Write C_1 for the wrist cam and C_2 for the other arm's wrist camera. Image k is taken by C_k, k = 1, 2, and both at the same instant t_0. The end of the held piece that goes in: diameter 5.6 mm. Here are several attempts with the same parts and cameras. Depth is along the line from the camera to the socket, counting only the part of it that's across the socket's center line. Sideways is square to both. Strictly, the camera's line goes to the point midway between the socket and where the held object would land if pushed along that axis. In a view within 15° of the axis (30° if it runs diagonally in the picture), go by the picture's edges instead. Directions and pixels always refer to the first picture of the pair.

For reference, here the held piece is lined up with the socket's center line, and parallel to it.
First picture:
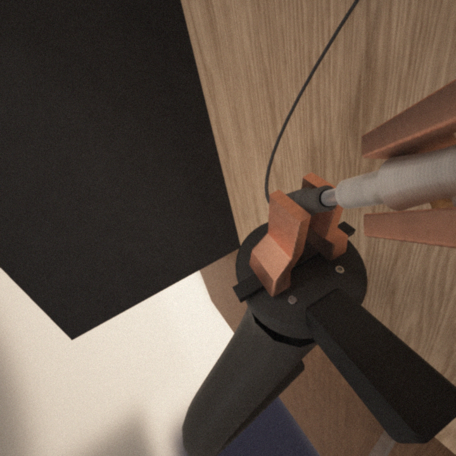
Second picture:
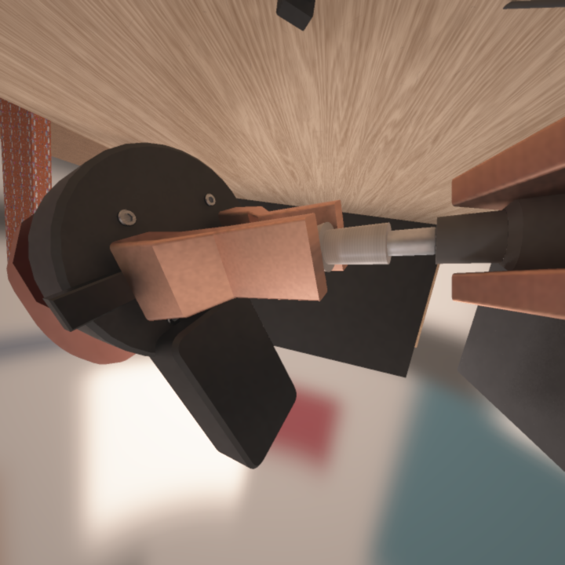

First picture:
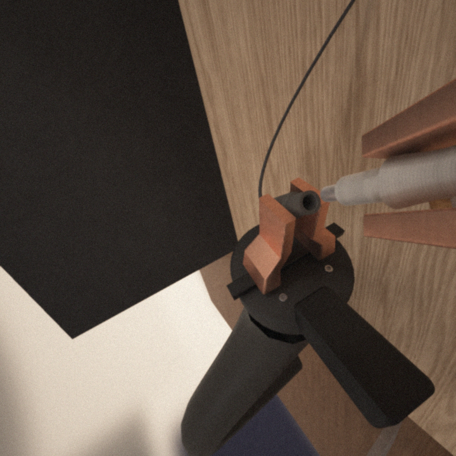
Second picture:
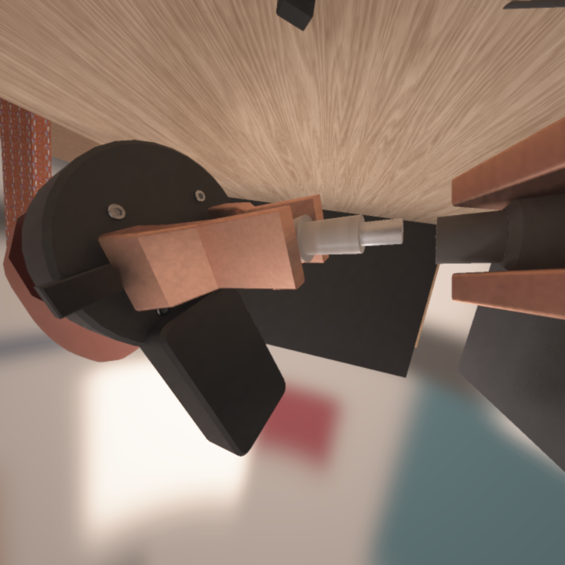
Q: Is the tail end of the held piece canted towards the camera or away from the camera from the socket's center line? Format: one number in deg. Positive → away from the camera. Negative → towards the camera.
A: 0

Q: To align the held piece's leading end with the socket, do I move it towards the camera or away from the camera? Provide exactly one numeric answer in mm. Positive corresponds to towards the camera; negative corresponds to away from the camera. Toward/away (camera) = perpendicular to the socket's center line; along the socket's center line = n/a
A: 2.4

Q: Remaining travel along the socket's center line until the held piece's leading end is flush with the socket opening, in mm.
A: 6.2 mm

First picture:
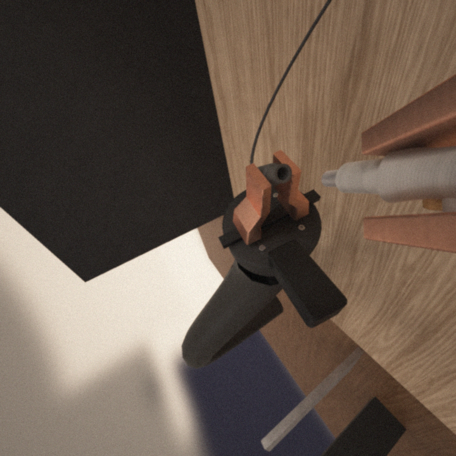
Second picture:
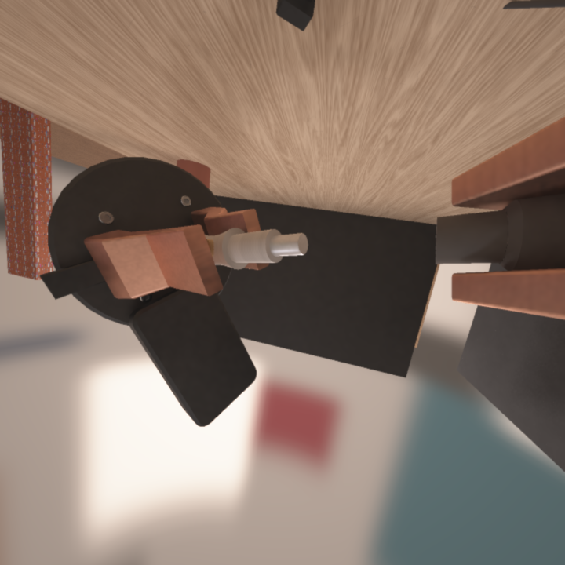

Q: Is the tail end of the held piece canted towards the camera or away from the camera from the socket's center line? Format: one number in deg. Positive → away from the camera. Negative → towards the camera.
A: 0

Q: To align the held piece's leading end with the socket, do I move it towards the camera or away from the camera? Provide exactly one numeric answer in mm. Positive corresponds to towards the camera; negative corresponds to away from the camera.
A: 2.0

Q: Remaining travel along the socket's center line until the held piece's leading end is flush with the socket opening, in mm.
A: 28.4 mm

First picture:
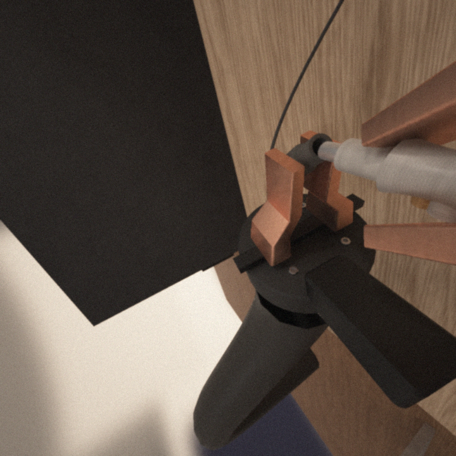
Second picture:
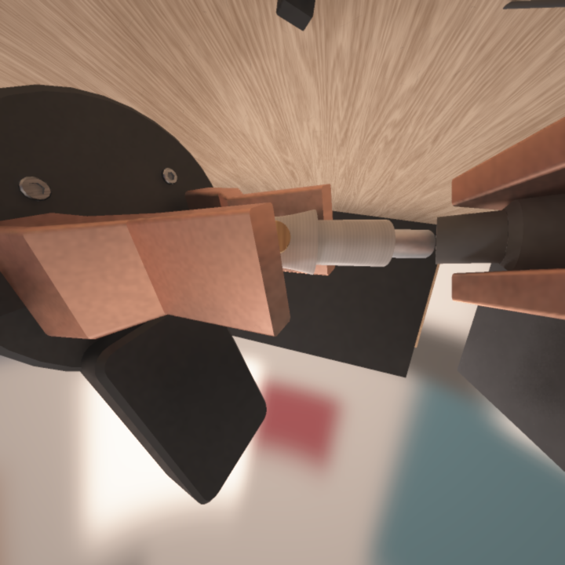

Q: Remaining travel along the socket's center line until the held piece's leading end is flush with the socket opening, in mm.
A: 1.6 mm

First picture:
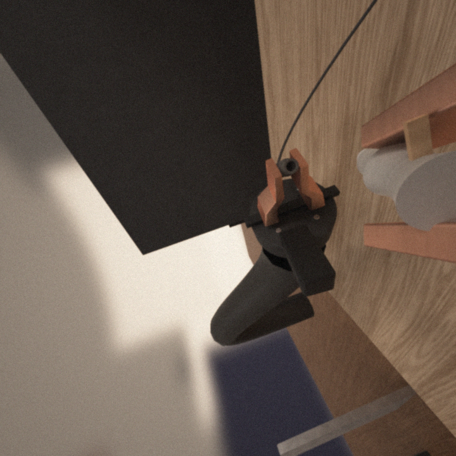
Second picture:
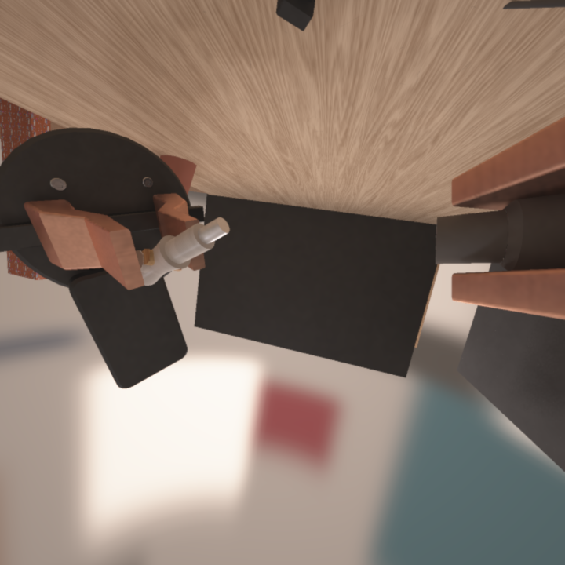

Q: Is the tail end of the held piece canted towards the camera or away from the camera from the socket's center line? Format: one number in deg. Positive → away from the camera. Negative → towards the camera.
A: -19

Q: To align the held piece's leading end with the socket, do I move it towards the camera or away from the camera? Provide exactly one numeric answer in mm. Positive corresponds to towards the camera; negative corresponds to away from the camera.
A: 8.9

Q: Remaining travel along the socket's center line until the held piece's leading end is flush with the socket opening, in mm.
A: 56.5 mm
